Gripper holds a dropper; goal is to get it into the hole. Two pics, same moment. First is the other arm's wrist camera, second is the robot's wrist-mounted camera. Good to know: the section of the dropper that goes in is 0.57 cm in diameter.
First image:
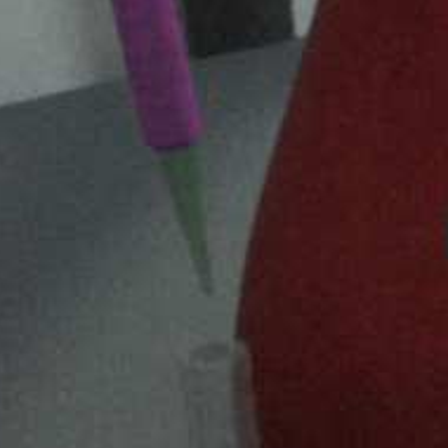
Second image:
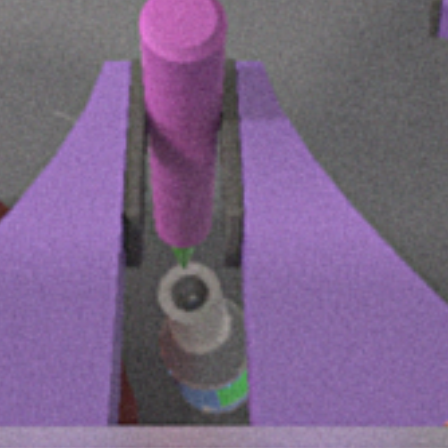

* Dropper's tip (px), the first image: (209, 295)
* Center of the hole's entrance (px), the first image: (212, 352)
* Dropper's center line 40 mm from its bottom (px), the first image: (146, 22)
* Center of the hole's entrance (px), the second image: (189, 292)
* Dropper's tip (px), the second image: (183, 265)
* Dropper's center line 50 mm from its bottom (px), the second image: (183, 156)
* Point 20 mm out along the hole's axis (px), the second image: (178, 259)
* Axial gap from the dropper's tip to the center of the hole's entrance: 10 mm
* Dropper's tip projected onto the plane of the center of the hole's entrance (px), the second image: (188, 281)
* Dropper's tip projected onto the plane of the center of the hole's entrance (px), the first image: (217, 357)

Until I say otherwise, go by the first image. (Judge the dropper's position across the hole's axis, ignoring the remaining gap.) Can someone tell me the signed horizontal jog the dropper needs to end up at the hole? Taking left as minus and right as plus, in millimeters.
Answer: -1 mm

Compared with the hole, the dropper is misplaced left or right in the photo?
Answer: Right

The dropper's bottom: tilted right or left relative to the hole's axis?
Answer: Right

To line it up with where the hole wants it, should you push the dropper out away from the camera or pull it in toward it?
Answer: Push out

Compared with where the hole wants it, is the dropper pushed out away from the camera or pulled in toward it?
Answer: Pulled in

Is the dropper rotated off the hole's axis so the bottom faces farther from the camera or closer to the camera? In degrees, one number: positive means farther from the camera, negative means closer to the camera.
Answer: +1

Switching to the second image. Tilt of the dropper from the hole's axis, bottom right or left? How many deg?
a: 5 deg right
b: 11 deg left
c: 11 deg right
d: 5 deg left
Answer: d

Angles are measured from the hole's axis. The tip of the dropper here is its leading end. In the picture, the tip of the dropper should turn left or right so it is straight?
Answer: right
